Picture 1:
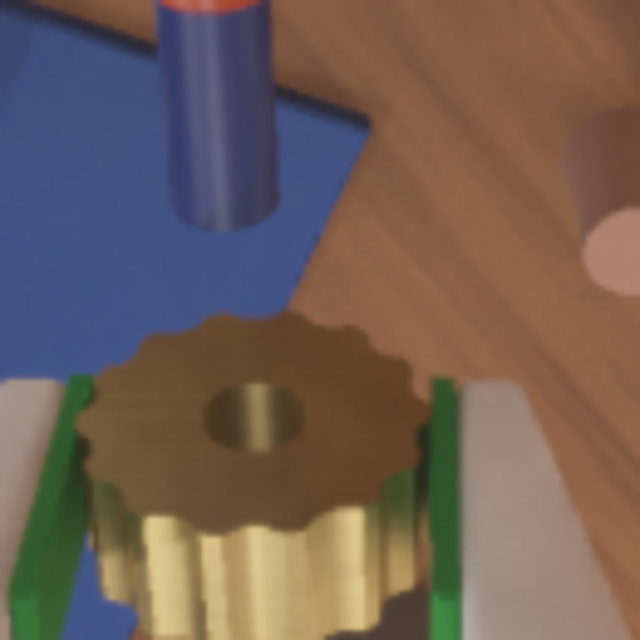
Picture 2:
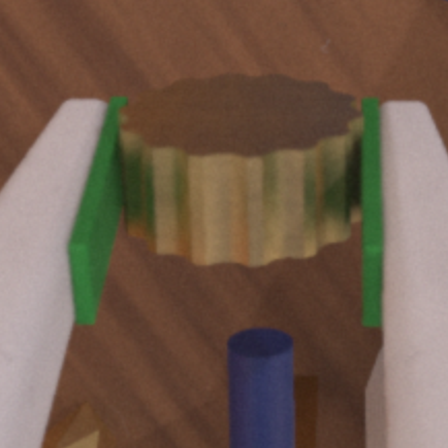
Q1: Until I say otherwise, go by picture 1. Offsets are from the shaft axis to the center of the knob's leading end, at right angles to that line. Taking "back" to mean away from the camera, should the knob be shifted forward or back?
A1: back
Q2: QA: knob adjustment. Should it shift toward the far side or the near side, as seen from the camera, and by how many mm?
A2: Far side, 3.7 mm
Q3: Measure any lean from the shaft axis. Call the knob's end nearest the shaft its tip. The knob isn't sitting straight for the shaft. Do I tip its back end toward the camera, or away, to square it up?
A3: Away
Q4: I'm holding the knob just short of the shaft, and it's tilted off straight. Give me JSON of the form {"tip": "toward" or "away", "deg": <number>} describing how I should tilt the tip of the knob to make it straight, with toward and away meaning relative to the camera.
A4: {"tip": "toward", "deg": 2.1}
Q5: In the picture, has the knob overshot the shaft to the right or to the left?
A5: It has overshot to the right.
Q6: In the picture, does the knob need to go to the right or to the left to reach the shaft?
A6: It needs to go to the left.
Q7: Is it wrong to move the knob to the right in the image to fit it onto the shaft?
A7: Yes
